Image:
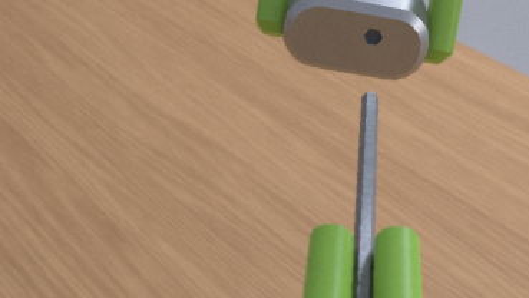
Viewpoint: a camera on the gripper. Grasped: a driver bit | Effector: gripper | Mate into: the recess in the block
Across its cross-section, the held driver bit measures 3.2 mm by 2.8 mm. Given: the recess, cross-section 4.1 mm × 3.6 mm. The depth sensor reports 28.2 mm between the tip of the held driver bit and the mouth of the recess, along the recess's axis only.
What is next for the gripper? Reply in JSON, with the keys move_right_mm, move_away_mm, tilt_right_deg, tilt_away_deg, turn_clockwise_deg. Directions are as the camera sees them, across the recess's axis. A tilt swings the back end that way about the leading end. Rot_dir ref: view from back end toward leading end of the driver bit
{"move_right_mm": 0.2, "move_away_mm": -0.1, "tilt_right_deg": 0, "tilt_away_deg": 0, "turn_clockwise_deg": 0}
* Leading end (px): (370, 98)
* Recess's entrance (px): (373, 37)
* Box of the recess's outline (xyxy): [363, 28, 382, 45]
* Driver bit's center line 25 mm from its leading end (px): (367, 165)
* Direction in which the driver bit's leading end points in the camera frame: [0.06, -0.56, 0.83]
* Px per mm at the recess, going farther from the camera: 4.4
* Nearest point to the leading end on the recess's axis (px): (371, 97)
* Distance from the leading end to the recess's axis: 0 mm
